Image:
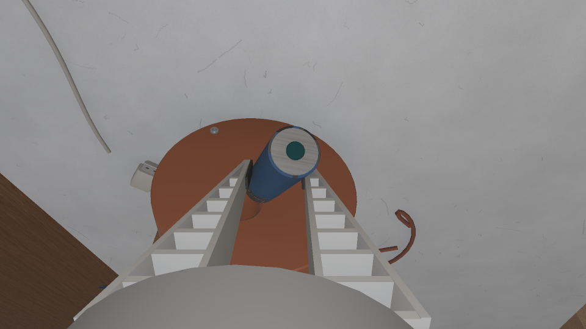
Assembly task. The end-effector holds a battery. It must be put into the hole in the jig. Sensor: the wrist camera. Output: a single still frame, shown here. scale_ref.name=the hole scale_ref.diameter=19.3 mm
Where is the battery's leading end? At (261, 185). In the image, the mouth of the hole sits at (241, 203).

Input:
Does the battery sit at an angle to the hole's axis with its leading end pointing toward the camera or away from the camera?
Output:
away
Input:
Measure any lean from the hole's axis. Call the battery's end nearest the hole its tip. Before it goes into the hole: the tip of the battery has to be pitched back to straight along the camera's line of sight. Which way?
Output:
Toward the lens
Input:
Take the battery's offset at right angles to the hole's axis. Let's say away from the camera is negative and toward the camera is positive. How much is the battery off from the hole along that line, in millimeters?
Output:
-2.2 mm
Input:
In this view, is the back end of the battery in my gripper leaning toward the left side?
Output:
No
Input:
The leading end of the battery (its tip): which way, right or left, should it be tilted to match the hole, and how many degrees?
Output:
Right, 7°
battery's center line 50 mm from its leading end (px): (284, 162)
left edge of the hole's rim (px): (223, 202)
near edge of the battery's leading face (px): (259, 202)
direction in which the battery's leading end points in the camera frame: [-0.26, 0.23, 0.94]
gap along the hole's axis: 13.2 mm
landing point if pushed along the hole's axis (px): (260, 201)
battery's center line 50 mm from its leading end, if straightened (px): (269, 106)
